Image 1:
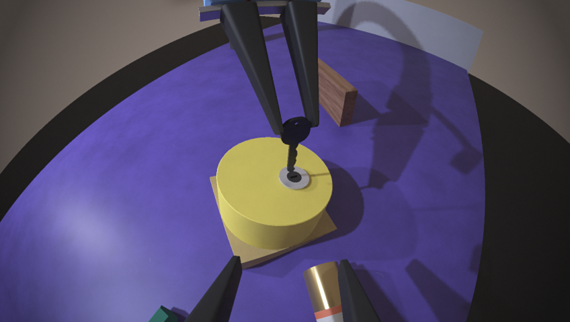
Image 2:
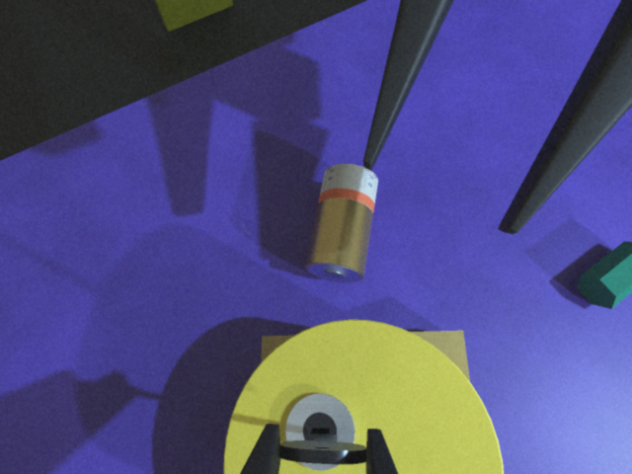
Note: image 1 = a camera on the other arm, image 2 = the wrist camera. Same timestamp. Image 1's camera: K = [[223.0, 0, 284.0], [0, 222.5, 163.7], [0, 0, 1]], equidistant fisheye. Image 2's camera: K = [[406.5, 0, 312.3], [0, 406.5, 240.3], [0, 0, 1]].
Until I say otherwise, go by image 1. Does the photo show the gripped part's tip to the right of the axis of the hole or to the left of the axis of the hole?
left
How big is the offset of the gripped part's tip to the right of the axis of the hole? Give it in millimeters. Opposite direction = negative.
-4
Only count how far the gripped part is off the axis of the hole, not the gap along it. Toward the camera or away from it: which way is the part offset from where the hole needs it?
Toward
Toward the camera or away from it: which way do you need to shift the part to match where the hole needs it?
Away
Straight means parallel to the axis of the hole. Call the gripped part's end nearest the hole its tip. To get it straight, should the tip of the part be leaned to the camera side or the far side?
Lean it 4.9° to the camera side.
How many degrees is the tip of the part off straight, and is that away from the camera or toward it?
4.9°, away from the camera
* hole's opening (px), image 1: [294, 176]
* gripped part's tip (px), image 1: [291, 171]
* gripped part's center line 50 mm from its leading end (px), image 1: [295, 126]
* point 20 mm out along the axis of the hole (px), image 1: [298, 161]
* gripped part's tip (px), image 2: [327, 437]
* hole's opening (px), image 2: [319, 431]
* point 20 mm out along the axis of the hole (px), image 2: [310, 435]
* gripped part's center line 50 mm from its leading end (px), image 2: [322, 453]
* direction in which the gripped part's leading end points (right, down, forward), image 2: [0.06, 0.36, 0.93]
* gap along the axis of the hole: 7 mm
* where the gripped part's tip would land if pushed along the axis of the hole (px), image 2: [329, 435]
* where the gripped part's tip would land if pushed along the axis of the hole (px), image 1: [289, 176]
